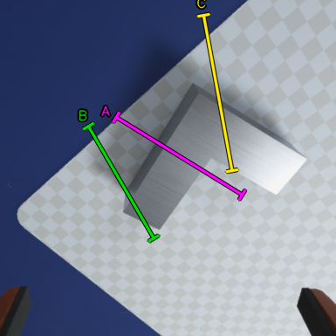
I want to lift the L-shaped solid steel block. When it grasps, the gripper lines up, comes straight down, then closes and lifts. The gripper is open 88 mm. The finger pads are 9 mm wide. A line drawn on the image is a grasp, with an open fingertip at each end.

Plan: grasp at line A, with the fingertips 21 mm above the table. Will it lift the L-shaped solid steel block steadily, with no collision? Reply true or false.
true
